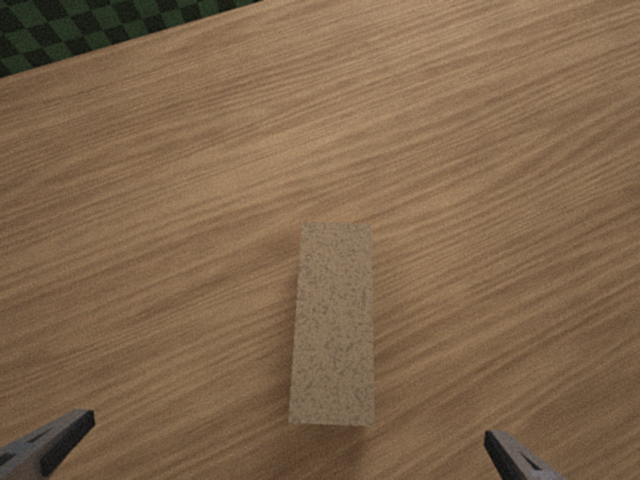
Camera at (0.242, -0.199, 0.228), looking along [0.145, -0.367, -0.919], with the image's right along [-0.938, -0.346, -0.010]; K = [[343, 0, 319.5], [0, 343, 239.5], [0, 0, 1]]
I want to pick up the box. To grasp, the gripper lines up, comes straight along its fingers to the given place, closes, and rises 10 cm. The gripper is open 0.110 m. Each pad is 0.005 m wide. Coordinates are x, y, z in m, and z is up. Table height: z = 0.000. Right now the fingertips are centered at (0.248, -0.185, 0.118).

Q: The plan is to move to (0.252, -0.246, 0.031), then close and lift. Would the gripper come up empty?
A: No
